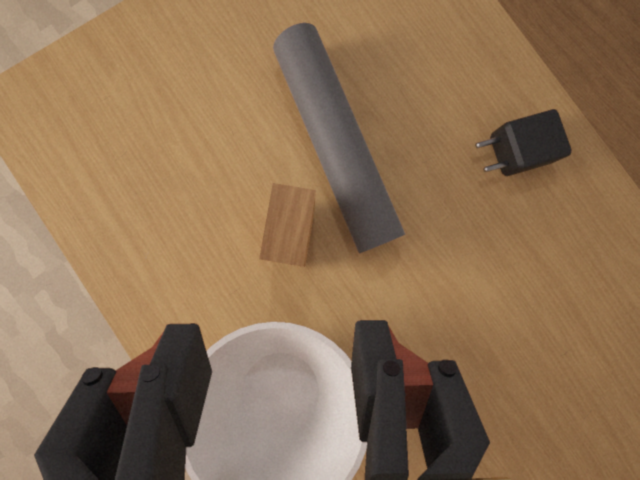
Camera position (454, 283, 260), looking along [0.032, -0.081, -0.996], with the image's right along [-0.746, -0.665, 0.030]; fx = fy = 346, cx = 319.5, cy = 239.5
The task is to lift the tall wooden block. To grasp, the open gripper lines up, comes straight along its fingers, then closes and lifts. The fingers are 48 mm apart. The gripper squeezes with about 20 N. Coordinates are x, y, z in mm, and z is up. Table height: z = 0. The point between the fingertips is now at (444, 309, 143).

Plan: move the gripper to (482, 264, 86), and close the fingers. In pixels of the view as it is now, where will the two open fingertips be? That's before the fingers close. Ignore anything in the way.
(245, 204) and (340, 203)

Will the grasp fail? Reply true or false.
true

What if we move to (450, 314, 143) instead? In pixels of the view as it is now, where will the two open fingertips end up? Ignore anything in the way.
(180, 346) and (327, 343)

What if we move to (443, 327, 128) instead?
(184, 378) and (315, 375)
